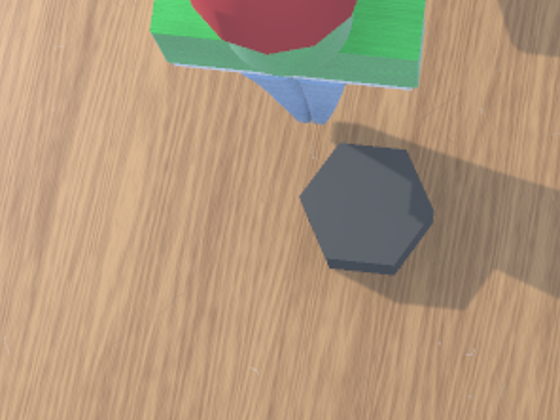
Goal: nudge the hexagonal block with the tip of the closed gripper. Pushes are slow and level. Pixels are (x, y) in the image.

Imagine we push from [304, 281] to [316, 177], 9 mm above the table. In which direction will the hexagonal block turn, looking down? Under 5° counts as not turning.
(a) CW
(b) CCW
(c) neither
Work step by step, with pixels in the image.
In the image, it goes mostly up.
The center of mass is at [367, 209].
The push's line passes left of the center of mass.
Pushing up, left of the center of mass, turns it clockwise.
Answer: a
